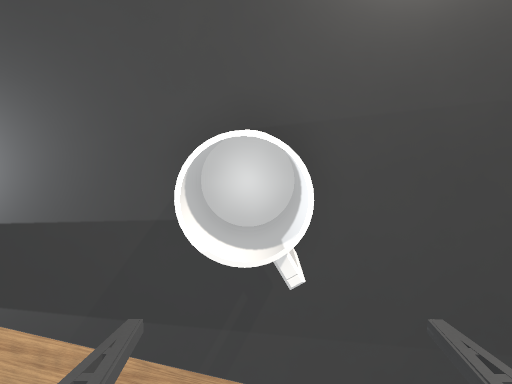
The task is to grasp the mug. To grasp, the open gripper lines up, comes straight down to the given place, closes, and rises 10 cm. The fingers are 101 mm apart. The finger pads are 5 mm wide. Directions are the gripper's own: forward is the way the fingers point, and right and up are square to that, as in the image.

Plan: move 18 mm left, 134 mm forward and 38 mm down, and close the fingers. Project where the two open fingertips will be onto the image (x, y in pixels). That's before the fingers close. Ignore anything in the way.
(174, 280) and (315, 280)

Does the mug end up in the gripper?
No.

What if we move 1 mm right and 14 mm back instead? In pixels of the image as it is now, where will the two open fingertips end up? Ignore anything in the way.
(134, 347) and (449, 348)

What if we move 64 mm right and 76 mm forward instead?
(299, 255) and (482, 255)

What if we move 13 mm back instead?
(131, 346) and (445, 346)

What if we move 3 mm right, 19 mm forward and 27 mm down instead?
(166, 362) and (408, 363)

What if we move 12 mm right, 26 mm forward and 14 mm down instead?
(190, 324) and (425, 324)

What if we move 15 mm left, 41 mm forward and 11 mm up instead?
(135, 258) and (357, 258)

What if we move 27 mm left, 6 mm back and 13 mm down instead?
(63, 367) and (354, 367)

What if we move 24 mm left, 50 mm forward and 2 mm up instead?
(123, 269) and (332, 269)
